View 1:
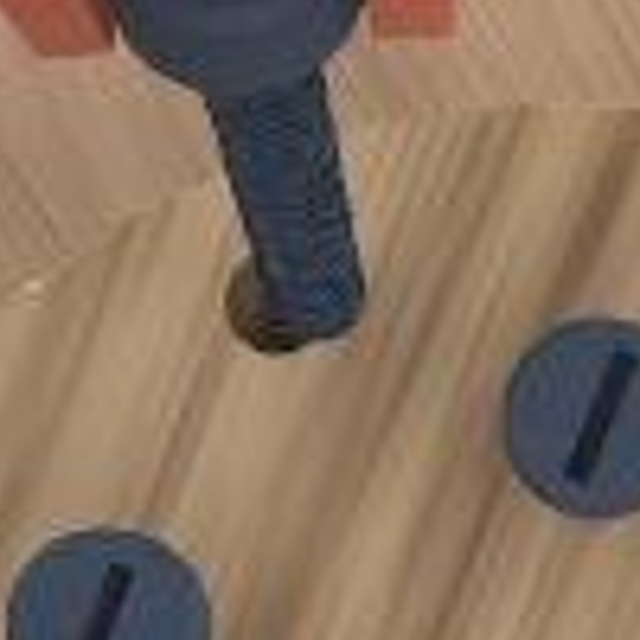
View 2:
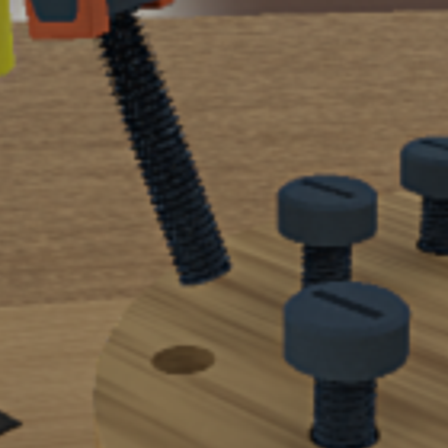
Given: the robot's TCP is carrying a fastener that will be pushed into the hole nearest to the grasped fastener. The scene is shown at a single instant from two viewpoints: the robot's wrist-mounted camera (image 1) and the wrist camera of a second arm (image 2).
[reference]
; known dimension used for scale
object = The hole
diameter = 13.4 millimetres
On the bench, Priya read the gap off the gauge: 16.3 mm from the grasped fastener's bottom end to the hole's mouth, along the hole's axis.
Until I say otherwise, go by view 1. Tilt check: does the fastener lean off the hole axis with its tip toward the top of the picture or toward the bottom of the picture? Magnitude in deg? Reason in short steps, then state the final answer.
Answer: Tip at (317,301)
50 mm back along its center line: (250,28)
If it were straight, that would be at (244,213)
The difference has a component of 193.6 px toward the top of the picture
At about 11.3 px/mm, that's 193.6 / 11.3 = 17.1 mm
Its rear end leans asin(17.1 / 50) = 20° that way, so its tip points toward the bottom of the picture
=> Down, 20°
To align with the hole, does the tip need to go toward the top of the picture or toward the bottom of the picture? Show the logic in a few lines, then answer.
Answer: Tip at (317,301), hole at (276,302)
Gap along the axis ≈ 16.3 mm
Pushed straight in, it lands at (333,321)
Its miss has a component of 19.3 px toward the bottom of the picture
Scale that way ≈ 7.96 px/mm
Offset = 19.3 / 7.96 = 2.4 mm
=> Up
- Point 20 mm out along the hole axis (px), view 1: (249,275)
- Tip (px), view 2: (207,276)
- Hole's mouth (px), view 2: (183,359)
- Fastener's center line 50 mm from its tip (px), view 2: (123,44)
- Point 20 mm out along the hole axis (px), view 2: (180,270)
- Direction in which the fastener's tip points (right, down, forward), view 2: [0.31, 0.92, 0.23]
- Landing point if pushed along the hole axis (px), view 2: (208,346)
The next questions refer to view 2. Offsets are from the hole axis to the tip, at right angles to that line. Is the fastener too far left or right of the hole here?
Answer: right
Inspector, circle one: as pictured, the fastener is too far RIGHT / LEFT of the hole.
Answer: Right
